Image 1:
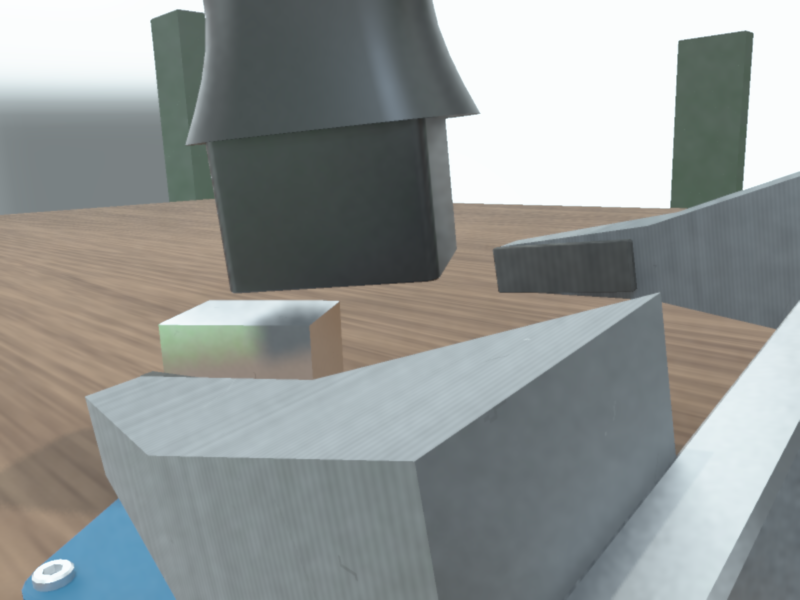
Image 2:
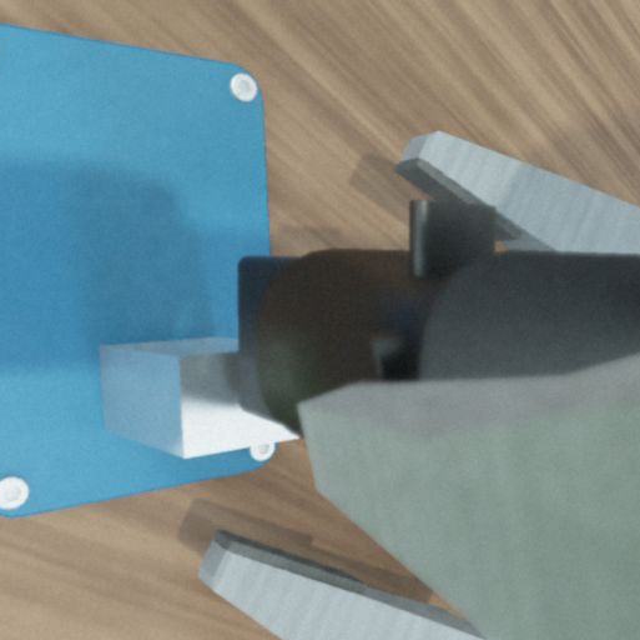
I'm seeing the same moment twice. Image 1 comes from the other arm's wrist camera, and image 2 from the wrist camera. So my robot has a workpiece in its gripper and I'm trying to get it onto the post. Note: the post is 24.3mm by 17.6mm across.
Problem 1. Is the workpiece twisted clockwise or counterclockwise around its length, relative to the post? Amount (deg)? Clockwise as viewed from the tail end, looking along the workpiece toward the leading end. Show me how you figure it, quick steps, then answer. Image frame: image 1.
Across its leading end, its midline runs from [259, 275] to [449, 263]
Matched to the post, that would run from [258, 276] to [449, 262]
So it's rolled about 1° clockwise
Final answer: Clockwise, 1°
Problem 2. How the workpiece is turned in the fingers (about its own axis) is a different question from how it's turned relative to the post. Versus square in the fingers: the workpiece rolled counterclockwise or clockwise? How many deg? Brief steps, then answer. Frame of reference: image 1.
Across its leading end, its midline runs from [259, 275] to [449, 263]
Square in the fingers, that would run from [254, 279] to [450, 259]
So it's rolled about 11° clockwise
Final answer: Clockwise, 11°
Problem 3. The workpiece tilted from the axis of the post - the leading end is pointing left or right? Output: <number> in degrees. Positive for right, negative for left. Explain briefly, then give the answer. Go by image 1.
Leading end at [351, 269]
30 mm back along its center line: [329, 92]
If it were straight, that would be at [342, 91]
The difference has a component of 13.1 px left
At about 6.05 px/mm, that's 13.1 / 6.05 = 2.2 mm
Its tail end leans asin(2.2 / 30) = 4° that way, so its leading end points right
Final answer: 4
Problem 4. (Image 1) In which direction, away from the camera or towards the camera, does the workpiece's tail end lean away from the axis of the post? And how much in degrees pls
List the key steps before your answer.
If it were straight, the workpiece would be seen about 81° from end-on
It's seen about 79° from end-on
Its tail end leans 81 - 79 = 2° towards the camera, so its leading end points away from the camera
Final answer: Towards, 2°
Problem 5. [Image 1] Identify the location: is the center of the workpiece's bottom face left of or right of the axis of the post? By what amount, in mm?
Right, 16.8 mm
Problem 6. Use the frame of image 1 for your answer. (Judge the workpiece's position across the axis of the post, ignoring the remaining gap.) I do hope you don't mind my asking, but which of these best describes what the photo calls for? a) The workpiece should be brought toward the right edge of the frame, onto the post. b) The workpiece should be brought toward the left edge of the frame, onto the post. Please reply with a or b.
b
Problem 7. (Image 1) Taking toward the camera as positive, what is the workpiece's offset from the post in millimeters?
-6.5 mm
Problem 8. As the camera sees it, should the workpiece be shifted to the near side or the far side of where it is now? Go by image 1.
the near side
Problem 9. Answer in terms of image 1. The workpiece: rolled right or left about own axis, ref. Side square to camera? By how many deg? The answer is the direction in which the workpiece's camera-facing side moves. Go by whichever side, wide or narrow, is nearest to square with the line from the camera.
Left, 16°
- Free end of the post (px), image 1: [254, 311]
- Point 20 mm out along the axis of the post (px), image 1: [244, 188]
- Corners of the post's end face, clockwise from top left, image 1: [158, 324], [209, 300], [339, 300], [309, 325]
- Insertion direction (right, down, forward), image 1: [0.04, 0.98, 0.21]
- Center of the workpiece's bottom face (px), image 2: [327, 331]
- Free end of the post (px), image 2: [248, 398]
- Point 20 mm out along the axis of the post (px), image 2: [305, 409]
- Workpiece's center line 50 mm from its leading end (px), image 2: [495, 358]
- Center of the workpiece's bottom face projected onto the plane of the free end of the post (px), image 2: [314, 330]
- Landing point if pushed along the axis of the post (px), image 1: [353, 297]
